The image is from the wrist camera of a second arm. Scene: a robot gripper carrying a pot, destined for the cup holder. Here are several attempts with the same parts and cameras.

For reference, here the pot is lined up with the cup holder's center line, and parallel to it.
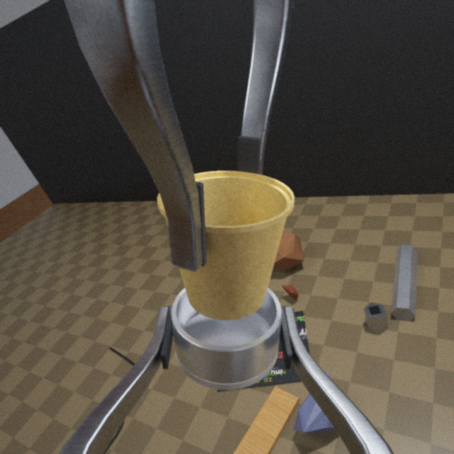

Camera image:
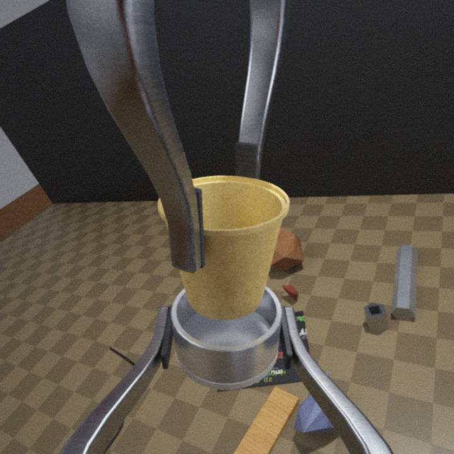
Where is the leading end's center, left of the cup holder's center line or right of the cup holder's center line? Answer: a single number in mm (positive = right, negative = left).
-0.6

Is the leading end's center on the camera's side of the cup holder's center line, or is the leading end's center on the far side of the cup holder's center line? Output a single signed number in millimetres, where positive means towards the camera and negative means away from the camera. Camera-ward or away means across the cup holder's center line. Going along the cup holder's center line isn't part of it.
-3.5

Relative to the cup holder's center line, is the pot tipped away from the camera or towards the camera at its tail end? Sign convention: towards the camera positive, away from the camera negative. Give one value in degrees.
0

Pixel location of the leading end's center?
(224, 293)

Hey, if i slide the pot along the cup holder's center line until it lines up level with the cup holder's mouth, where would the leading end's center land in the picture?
(225, 302)

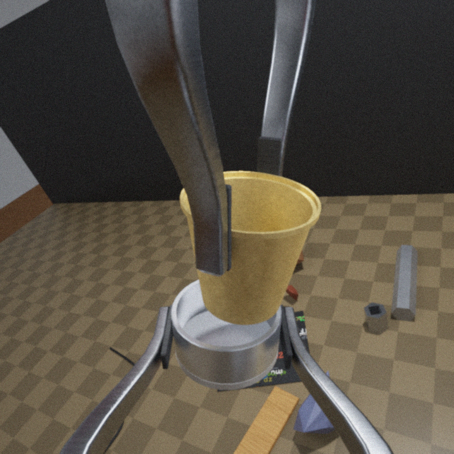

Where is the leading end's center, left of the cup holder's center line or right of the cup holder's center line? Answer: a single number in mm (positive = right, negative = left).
6.5

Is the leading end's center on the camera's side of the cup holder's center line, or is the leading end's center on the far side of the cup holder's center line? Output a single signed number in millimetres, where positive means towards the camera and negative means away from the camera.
2.7

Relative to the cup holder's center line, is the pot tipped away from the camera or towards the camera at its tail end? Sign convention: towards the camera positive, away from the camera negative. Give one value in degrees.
1

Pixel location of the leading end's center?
(241, 295)

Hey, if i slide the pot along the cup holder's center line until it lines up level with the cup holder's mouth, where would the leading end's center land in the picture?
(241, 311)

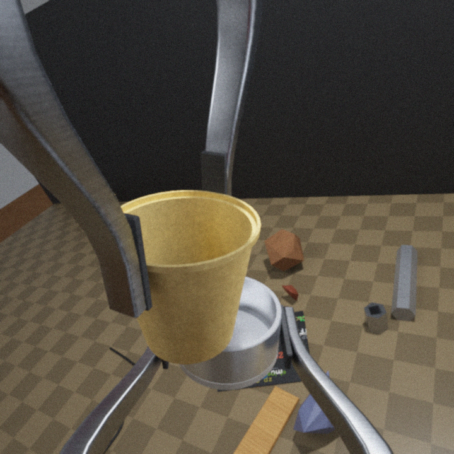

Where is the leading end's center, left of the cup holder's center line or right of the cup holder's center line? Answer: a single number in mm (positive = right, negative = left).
-15.4

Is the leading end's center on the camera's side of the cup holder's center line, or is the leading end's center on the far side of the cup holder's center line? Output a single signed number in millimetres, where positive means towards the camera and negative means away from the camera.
19.9

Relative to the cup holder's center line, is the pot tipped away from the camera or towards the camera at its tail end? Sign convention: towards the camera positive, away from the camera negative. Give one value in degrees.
0

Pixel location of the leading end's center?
(189, 328)

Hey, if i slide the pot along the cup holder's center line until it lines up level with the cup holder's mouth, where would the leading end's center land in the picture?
(191, 343)

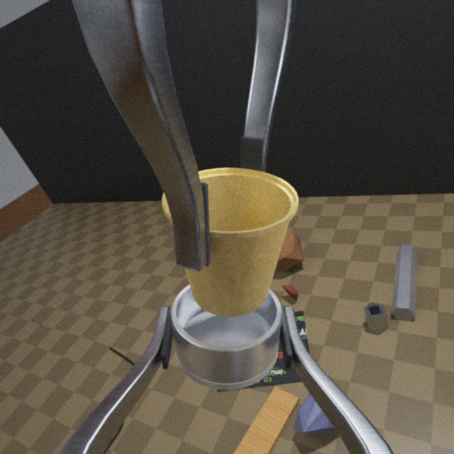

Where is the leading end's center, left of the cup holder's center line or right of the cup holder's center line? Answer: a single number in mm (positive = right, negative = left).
1.6

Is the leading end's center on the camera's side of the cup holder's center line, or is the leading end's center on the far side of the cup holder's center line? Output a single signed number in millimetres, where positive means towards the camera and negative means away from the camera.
-3.4

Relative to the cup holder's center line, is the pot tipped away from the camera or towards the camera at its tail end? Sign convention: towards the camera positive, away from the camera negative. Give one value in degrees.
4

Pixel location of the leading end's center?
(230, 288)

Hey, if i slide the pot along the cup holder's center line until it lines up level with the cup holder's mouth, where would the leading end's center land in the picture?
(230, 302)

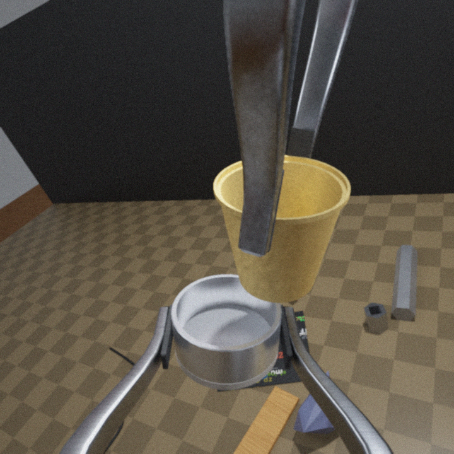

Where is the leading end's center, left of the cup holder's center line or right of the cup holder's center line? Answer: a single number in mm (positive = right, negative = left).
21.6

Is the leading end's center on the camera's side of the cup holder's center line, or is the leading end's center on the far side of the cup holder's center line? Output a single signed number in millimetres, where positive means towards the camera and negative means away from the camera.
-9.7

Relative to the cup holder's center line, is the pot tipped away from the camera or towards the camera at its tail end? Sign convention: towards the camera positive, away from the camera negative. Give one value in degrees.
6

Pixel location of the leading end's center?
(276, 275)

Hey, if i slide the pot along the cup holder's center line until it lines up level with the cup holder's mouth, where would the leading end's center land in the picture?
(274, 295)

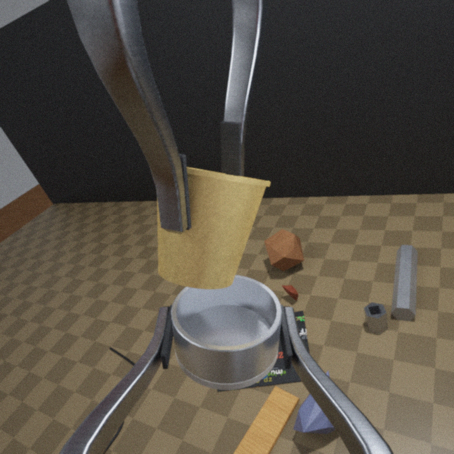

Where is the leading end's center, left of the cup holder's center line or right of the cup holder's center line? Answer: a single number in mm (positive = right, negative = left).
-13.1

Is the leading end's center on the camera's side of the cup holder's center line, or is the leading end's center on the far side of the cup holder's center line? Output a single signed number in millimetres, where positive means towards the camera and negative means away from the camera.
-7.9

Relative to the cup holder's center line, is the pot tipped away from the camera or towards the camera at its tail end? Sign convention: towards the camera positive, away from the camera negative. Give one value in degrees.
-20

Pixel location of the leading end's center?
(196, 275)

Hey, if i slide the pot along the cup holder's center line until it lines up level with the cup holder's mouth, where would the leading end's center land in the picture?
(197, 296)

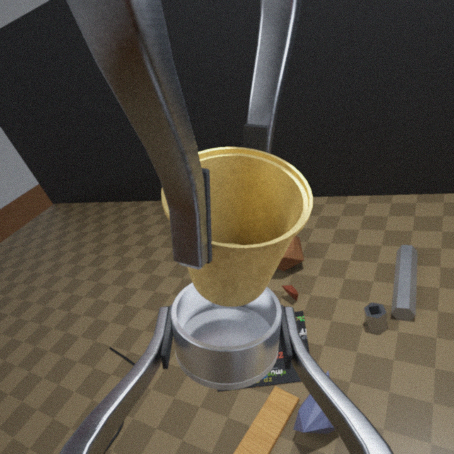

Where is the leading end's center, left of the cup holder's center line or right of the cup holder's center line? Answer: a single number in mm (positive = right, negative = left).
1.6

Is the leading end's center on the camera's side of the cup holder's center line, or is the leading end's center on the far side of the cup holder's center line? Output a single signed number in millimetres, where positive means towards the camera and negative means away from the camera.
-3.0

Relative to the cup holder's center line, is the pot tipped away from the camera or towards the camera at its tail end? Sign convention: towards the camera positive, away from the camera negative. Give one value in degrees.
17

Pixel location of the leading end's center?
(229, 272)

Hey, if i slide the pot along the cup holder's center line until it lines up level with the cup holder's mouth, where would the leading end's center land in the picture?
(229, 302)
